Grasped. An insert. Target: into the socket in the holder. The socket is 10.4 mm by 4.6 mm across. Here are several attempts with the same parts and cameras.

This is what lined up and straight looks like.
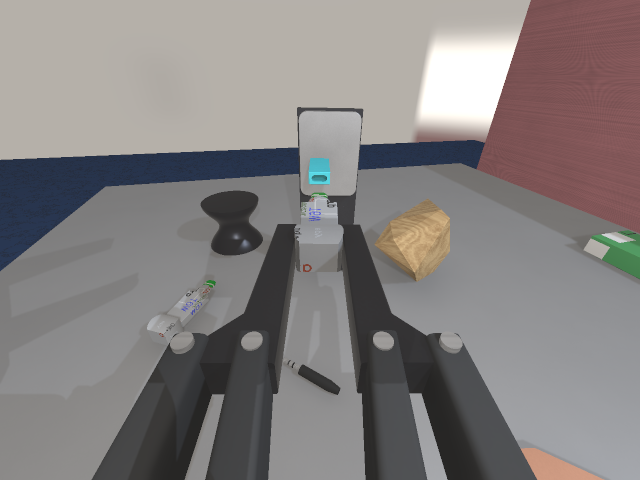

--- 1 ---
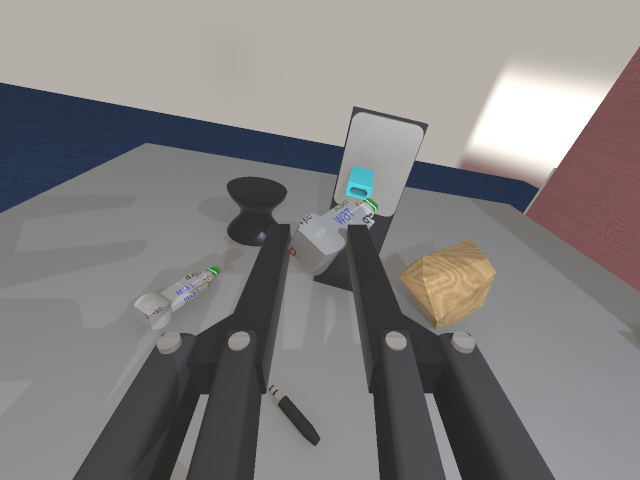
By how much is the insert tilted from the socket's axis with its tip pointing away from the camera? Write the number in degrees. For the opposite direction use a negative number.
+1.0
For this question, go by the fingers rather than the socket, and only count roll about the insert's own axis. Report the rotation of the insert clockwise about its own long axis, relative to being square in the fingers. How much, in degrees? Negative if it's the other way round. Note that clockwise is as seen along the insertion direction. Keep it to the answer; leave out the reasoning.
+29.4
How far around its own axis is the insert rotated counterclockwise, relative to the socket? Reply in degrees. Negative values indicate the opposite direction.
-18.4
